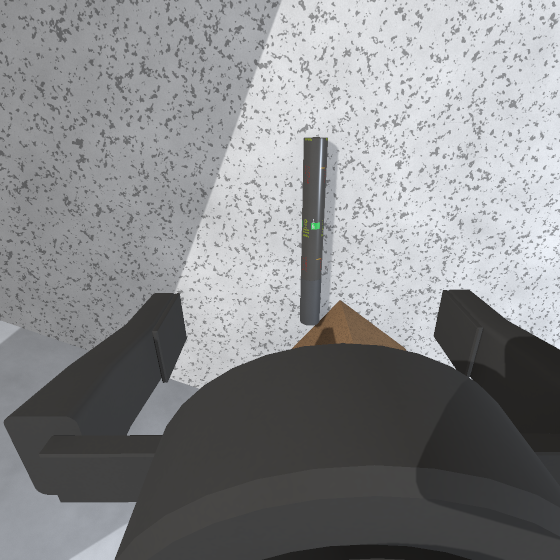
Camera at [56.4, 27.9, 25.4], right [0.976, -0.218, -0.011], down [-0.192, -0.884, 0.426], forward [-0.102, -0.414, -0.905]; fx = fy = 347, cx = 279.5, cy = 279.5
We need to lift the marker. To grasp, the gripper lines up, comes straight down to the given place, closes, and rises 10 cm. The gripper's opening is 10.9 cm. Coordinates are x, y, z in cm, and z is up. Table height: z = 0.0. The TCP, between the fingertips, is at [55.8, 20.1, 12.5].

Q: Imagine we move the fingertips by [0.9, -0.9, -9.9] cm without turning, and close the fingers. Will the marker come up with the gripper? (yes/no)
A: no

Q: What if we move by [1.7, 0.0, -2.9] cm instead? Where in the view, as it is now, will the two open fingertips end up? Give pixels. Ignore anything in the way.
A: [231, 280] and [450, 277]

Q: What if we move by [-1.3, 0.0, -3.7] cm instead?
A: [178, 284] and [383, 282]

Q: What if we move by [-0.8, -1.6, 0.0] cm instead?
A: [179, 348] and [420, 346]

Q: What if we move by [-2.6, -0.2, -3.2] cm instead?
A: [154, 296] and [361, 293]

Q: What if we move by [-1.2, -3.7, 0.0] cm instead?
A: [185, 385] and [414, 383]

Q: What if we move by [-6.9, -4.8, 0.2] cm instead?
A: [84, 422] and [300, 421]

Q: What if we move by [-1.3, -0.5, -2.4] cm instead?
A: [175, 304] and [392, 301]

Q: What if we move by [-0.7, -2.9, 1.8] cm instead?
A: [180, 399] and [440, 397]
